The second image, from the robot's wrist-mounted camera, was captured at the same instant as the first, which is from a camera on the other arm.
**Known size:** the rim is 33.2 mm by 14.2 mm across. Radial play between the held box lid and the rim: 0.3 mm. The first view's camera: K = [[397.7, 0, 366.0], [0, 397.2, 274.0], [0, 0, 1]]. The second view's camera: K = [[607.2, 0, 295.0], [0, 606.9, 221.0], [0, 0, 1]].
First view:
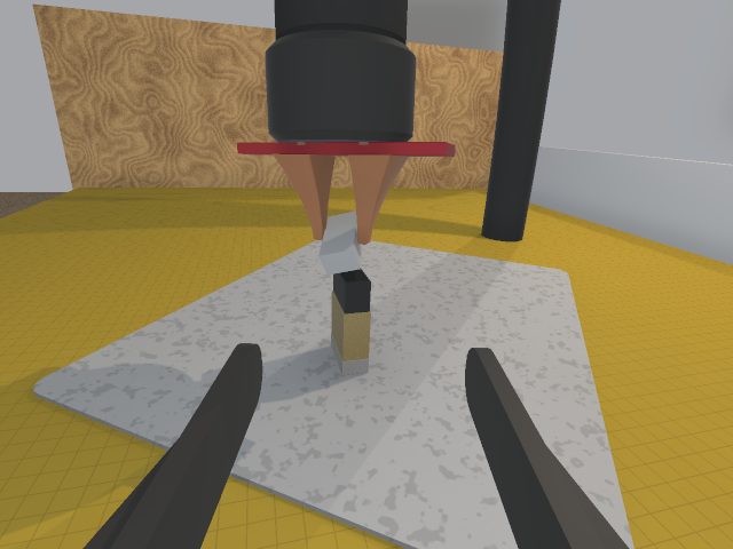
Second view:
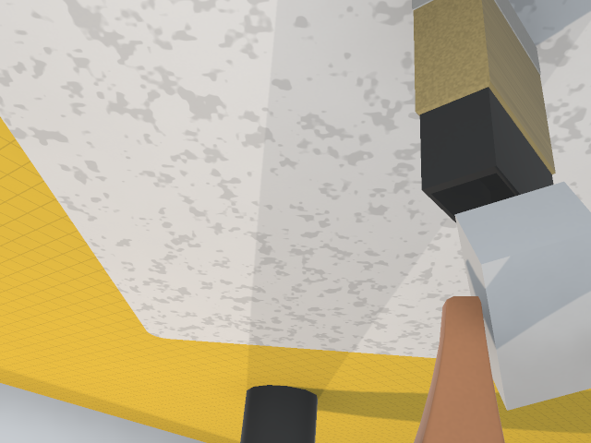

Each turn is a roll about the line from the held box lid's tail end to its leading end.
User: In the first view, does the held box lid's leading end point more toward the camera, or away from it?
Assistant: Away
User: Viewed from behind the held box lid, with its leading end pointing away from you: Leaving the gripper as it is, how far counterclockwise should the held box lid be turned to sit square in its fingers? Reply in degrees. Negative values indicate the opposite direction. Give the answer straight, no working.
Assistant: -16
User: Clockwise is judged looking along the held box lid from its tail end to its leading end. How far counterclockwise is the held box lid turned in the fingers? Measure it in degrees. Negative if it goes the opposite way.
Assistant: 16
